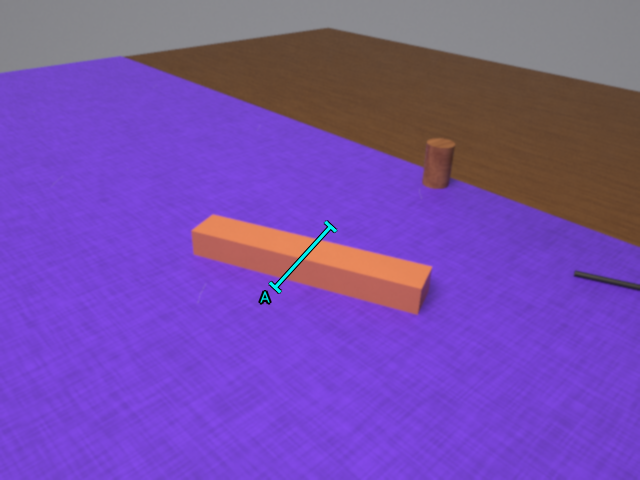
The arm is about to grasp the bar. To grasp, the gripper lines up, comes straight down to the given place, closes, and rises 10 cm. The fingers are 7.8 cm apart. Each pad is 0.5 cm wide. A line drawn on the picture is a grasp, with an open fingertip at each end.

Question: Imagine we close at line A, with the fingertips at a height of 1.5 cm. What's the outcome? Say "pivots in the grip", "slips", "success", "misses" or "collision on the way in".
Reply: success
